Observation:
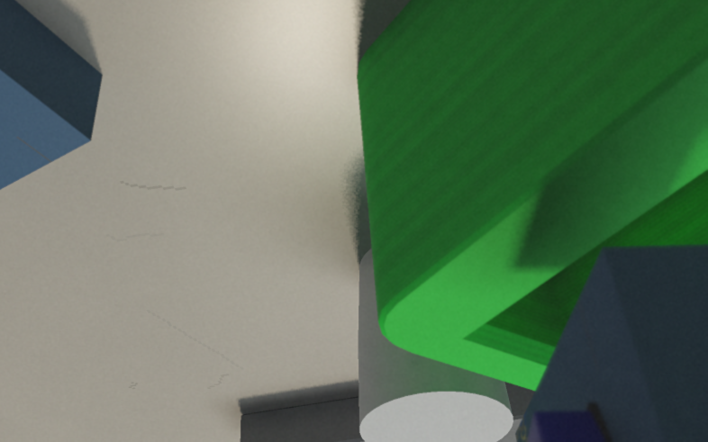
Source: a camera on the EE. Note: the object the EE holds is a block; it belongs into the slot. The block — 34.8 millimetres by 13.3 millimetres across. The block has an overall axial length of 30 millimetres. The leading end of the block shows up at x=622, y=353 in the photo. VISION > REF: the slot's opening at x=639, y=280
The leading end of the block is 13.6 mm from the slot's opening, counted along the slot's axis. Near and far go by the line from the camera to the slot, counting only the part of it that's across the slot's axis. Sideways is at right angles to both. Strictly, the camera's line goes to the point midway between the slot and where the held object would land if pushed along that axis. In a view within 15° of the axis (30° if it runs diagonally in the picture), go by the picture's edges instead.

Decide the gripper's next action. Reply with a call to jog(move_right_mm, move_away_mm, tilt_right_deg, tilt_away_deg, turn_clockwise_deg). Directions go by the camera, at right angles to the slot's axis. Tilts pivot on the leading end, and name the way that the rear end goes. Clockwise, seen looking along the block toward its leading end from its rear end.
jog(3.6, 10.6, -1, -1, 30)
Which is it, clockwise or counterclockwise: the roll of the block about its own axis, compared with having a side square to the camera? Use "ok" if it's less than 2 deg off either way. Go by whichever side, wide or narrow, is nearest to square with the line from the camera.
Clockwise
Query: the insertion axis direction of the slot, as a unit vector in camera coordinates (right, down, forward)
[0.00, -0.76, 0.65]
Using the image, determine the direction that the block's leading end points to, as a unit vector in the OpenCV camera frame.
[-0.03, -0.76, 0.65]
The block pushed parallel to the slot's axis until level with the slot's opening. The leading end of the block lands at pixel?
x=589, y=236
